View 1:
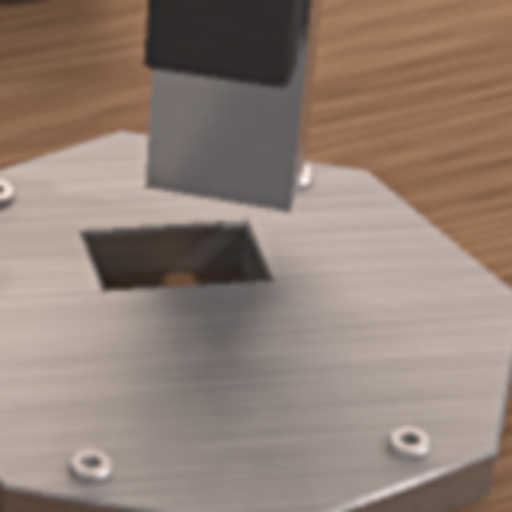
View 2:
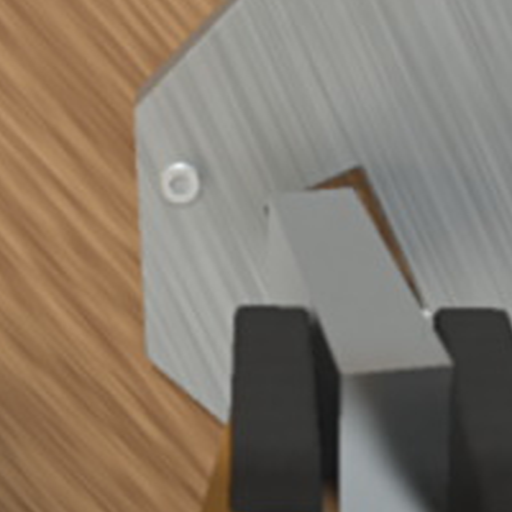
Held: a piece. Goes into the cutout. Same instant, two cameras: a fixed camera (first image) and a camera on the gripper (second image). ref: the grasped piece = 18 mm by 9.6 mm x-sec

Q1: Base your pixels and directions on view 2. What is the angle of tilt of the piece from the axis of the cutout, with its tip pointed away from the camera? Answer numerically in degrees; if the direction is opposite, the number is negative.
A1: -2

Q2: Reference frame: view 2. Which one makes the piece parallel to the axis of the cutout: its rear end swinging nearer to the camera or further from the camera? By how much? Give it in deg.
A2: Nearer, 2 deg

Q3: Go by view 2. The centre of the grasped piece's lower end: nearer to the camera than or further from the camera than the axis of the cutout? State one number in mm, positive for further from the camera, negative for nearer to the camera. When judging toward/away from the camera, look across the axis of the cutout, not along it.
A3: -5.4

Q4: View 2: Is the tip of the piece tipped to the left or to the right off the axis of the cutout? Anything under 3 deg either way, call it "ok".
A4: Left

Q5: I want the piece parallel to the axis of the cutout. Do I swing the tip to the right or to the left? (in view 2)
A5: Right

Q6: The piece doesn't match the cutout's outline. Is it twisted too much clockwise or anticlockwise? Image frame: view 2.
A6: clockwise

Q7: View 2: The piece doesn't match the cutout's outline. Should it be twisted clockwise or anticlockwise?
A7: anticlockwise

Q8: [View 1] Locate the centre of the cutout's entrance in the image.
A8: [176, 255]

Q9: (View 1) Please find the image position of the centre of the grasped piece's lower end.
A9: [225, 175]

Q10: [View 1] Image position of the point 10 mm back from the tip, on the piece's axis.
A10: [230, 110]

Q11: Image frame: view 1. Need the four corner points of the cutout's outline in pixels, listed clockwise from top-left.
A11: [83, 232], [245, 222], [269, 279], [104, 289]

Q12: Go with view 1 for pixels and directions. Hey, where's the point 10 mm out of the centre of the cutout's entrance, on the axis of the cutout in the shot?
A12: [183, 186]

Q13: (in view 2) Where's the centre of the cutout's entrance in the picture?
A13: [348, 261]

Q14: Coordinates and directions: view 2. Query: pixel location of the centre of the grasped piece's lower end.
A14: [310, 265]

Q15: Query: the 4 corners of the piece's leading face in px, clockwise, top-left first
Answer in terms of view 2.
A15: [268, 193], [352, 187], [350, 336], [268, 343]

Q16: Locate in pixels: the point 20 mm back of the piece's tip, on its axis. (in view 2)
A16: [353, 368]

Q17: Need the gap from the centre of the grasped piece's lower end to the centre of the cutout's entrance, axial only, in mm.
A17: 8.9 mm

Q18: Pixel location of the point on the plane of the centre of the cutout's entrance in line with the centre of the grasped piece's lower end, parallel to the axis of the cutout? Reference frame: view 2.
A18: [302, 229]

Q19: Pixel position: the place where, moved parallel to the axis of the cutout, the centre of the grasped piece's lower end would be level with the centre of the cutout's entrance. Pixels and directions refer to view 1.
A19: [218, 236]
